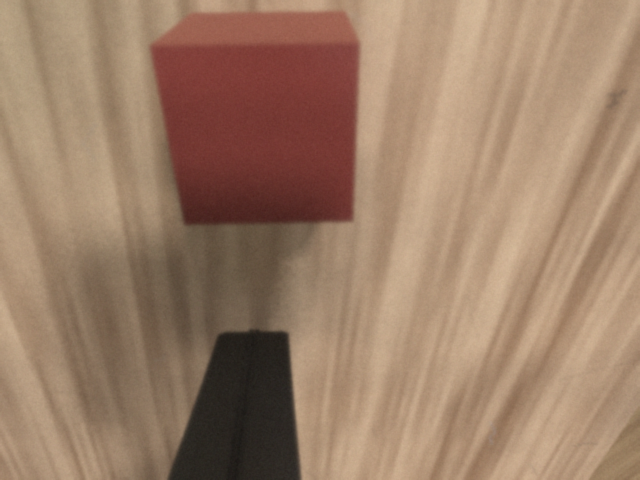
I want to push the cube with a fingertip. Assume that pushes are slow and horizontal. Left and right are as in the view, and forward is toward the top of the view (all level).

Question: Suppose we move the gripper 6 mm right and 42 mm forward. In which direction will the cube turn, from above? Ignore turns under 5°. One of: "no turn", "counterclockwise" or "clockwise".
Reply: no turn

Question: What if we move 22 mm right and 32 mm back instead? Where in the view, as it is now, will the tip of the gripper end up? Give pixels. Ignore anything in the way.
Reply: (353, 429)

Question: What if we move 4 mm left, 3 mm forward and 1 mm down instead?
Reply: (236, 329)

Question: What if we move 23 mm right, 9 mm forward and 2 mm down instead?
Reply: (362, 305)
